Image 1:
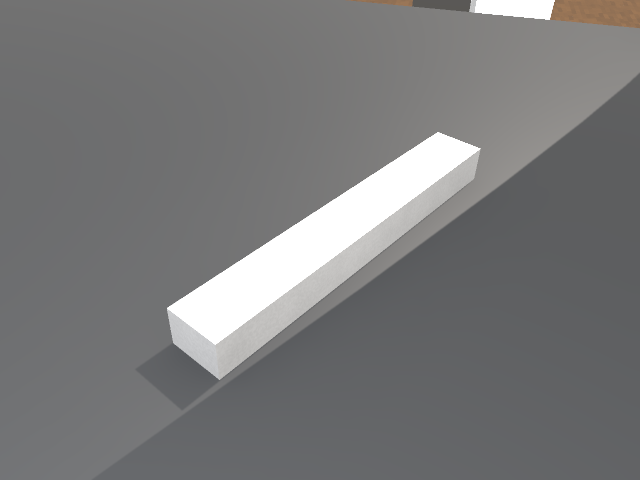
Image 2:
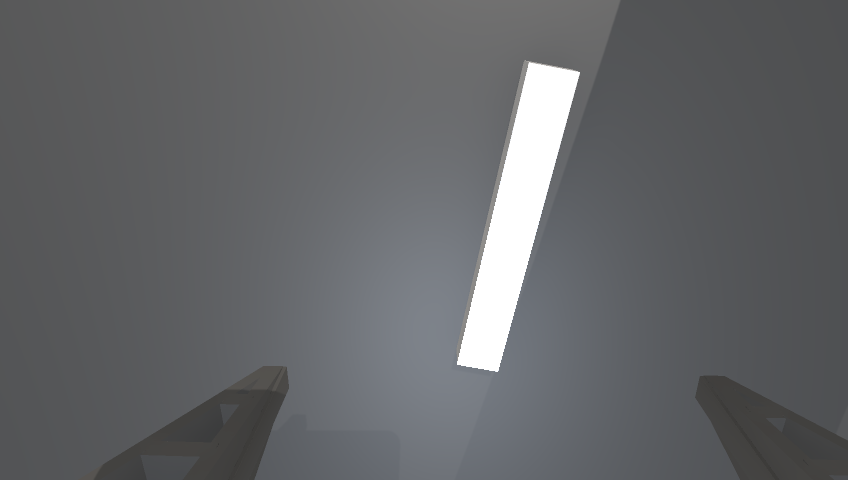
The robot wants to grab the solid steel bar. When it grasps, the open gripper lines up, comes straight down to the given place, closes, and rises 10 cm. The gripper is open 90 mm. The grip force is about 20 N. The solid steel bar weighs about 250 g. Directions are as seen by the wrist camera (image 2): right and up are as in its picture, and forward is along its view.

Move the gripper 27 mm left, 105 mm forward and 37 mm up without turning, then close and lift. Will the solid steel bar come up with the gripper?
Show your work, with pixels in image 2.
Open fingertips: (287, 225) and (502, 227)
Their height above the table: 7 mm
Way in: a finger hits the solid steel bar at (504, 239).
Answer: No.

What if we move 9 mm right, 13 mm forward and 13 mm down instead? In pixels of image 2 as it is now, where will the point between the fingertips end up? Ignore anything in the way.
(519, 421)

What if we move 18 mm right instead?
(568, 381)

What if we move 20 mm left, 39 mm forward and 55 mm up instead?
(406, 159)

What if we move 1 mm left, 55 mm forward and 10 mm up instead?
(464, 306)

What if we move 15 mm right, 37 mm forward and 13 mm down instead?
(524, 392)

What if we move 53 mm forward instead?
(469, 337)

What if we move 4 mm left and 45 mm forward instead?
(459, 344)
